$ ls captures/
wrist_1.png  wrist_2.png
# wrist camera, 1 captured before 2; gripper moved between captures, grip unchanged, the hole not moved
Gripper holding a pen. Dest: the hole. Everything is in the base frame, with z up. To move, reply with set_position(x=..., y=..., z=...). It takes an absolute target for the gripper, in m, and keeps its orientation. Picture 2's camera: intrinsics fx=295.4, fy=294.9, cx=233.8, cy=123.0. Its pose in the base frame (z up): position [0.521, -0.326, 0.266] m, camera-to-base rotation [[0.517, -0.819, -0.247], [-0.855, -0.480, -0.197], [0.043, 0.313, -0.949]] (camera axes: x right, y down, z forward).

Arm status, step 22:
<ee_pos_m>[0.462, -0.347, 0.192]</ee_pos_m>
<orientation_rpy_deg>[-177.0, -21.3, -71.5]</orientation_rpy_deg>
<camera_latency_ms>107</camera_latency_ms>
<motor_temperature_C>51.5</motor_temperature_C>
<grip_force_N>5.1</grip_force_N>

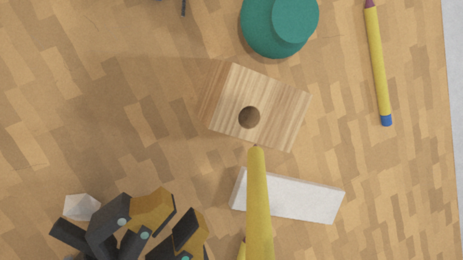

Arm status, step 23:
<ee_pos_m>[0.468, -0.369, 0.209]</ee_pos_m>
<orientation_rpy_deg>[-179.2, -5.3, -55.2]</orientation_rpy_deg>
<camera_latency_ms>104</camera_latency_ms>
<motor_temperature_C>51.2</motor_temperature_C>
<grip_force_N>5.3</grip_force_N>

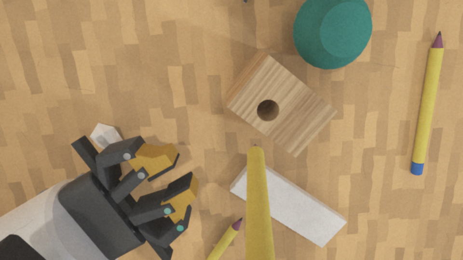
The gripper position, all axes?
[0.468, -0.369, 0.209]

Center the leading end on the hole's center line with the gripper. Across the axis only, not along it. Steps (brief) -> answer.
Now at [0.468, -0.369, 0.209]
Move by [0.017, -0.002, 0.000]
x: 0.468 + 0.017 = 0.485
y: -0.369 - 0.002 = -0.371
z: 0.209 + 0.000 = 0.209
Answer: set_position(x=0.485, y=-0.371, z=0.209)

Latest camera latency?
104 ms

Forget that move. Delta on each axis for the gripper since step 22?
[0.006, -0.022, 0.017]
